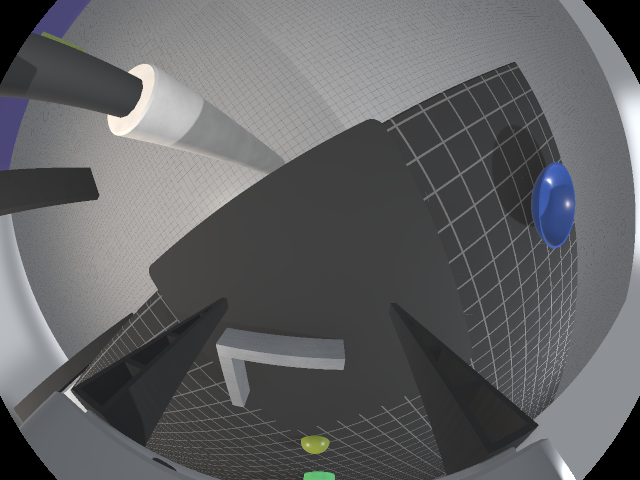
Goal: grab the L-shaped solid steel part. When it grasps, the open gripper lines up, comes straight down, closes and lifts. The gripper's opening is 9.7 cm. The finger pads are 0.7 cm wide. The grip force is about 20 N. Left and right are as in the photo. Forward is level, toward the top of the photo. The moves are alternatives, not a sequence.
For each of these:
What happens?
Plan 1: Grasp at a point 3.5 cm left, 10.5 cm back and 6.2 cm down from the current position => A finger hits the L-shaped solid steel part on the way in.
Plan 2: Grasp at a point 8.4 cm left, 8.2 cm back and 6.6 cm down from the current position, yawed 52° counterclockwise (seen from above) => It slips out as the fingers close.
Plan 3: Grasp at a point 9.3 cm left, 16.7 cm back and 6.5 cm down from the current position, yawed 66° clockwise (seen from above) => It slips out as the fingers close.
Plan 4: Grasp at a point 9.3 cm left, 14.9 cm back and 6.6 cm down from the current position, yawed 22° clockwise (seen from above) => It swings in the fingers, since they grip too far from its center of mass.
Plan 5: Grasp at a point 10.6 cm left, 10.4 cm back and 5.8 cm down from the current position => It's held firmly, and lifts cleanly.
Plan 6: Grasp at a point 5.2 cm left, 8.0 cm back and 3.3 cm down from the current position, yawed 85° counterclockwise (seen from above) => The fingers miss it, and close on air.
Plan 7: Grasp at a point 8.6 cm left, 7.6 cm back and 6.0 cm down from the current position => A finger hits the L-shaped solid steel part on the way in.
